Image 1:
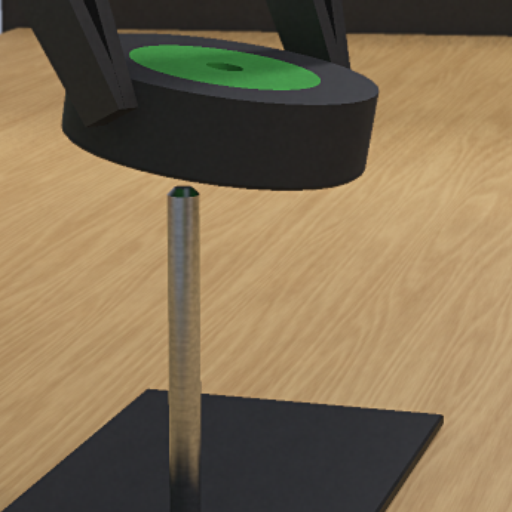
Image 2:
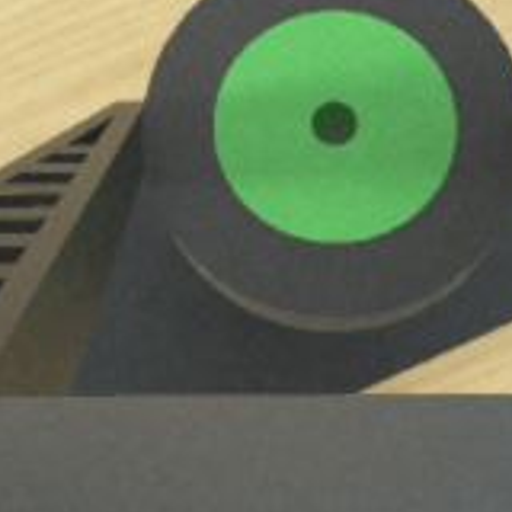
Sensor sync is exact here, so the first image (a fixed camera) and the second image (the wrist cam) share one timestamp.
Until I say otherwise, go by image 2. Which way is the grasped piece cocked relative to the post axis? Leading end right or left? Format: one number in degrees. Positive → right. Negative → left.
3
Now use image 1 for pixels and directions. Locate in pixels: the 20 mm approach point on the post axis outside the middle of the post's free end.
(182, 80)
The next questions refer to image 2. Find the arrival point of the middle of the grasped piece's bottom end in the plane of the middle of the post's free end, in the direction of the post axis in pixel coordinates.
(329, 159)
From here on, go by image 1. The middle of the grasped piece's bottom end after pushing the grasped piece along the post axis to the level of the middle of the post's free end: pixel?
(212, 190)
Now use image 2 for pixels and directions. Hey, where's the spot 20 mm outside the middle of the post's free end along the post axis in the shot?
(347, 183)
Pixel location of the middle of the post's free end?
(336, 196)
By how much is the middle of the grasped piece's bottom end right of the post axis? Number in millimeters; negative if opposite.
-1
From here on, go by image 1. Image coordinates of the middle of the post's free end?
(183, 187)
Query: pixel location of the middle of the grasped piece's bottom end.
(212, 149)
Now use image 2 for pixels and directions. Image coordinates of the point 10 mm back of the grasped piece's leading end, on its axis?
(333, 134)
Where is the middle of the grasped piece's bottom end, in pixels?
(332, 152)
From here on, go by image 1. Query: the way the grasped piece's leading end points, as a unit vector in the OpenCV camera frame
[-0.12, 0.94, 0.33]
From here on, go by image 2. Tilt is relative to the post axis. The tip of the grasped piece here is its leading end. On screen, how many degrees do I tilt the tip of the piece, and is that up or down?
9°, up
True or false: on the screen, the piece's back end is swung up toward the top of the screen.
True
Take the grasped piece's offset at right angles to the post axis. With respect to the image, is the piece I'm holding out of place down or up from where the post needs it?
up
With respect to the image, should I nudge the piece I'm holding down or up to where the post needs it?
down
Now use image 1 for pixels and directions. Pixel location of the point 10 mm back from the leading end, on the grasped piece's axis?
(220, 95)
